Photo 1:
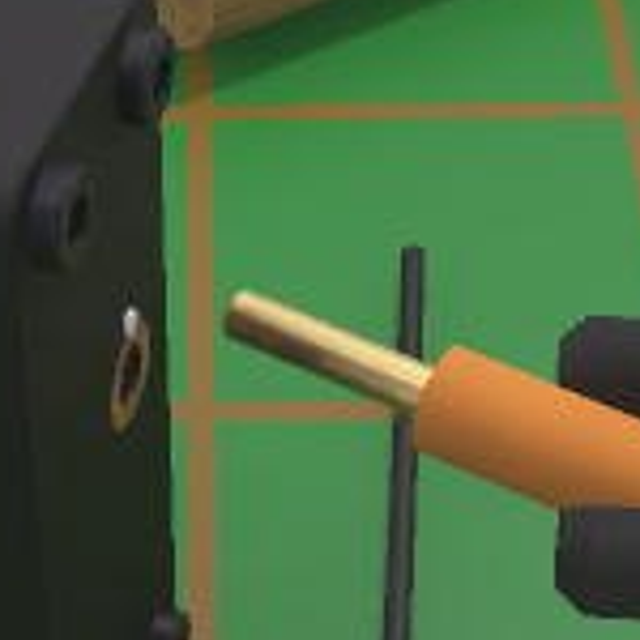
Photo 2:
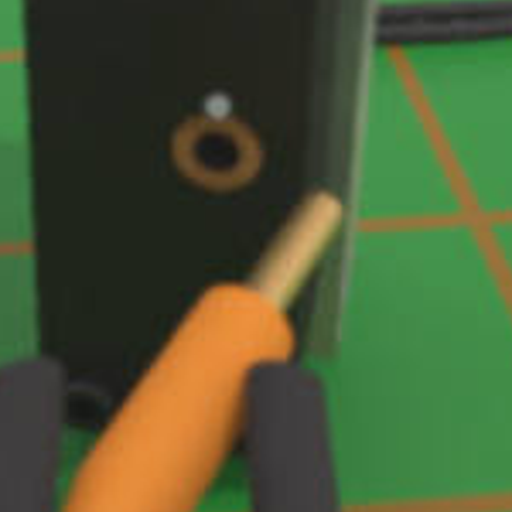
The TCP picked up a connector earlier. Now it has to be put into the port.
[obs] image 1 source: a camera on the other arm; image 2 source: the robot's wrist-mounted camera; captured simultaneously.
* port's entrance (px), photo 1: (130, 375)
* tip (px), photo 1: (231, 311)
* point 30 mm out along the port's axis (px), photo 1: (531, 462)
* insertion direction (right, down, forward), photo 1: [-0.95, -0.21, 0.24]
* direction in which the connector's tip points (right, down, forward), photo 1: [-0.84, -0.37, 0.39]
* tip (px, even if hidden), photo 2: (324, 207)
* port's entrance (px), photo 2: (216, 152)
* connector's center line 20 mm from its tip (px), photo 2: (234, 343)
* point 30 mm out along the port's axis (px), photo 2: (146, 367)
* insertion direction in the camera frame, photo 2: [0.22, -0.51, 0.83]
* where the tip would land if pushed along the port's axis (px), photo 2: (330, 180)
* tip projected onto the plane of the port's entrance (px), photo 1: (178, 300)
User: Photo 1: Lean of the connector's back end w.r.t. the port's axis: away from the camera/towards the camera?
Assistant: towards
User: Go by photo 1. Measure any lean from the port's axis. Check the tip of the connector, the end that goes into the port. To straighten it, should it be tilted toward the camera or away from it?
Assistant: Toward the camera
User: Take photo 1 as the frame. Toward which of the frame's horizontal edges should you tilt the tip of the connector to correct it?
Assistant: Toward the bottom edge
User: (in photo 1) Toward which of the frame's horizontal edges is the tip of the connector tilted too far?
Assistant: Toward the top edge
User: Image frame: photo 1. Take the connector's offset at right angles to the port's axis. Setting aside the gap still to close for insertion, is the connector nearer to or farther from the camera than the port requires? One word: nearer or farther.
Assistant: farther
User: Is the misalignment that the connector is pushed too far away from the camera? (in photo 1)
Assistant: Yes
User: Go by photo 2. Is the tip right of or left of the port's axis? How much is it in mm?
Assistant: 10.8 mm right
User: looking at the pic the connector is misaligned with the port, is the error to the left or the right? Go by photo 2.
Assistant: to the right
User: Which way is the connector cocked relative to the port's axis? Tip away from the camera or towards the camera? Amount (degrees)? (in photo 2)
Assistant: 3° towards
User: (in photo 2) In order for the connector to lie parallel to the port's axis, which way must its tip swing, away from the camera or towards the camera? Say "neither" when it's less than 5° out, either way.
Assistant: neither
